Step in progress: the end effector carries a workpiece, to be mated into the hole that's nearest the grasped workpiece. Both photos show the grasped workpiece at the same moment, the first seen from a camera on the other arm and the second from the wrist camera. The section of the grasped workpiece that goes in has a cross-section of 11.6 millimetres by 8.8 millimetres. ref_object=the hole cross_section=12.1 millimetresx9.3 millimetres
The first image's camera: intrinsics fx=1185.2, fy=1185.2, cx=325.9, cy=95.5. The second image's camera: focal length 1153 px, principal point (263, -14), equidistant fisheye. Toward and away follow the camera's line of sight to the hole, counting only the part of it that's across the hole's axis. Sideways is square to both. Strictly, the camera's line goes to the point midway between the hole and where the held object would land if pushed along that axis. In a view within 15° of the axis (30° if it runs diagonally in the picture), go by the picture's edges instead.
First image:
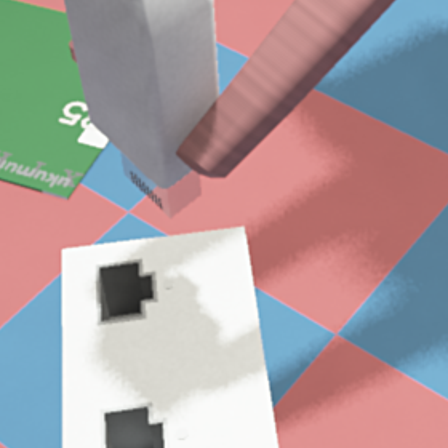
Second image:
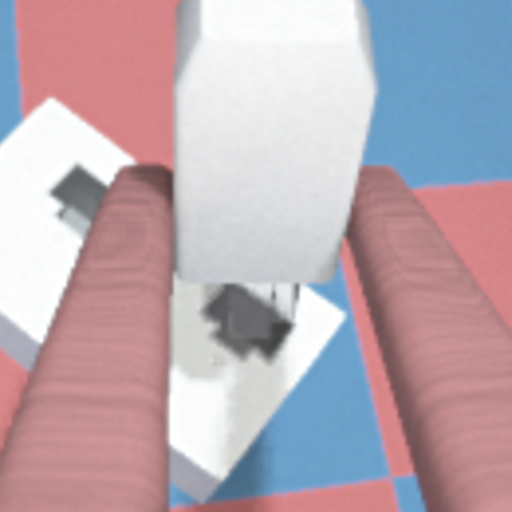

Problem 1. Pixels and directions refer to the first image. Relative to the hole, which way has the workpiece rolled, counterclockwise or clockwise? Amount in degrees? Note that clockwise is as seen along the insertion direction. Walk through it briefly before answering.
Across its tip, its midline runs from (142, 201) to (183, 169)
Matched to the hole, that would run from (135, 188) to (190, 182)
So it's rolled about 36° counterclockwise
Answer: 36° counterclockwise
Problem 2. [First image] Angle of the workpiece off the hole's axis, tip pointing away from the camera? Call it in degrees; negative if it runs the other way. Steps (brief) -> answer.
If it were straight, the workpiece would be seen about 43° from end-on
It's seen about 32° from end-on
Its top leans 43 - 32 = 11° closer to the camera, so its tip points farther from the camera
Answer: +11
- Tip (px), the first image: (163, 185)
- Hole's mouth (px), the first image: (120, 291)
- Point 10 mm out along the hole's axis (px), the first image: (113, 255)
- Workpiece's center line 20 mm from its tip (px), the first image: (153, 114)
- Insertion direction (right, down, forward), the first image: [0.00, 0.73, 0.68]
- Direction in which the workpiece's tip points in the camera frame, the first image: [-0.04, 0.59, 0.80]
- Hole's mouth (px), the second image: (250, 319)
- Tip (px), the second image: (247, 300)
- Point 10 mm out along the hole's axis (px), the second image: (264, 294)
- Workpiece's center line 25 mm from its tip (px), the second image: (259, 191)
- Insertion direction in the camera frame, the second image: [-0.22, 0.61, 0.76]
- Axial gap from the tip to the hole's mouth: 25.9 mm
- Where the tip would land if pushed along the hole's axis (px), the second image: (211, 366)
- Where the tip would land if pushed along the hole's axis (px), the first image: (176, 284)
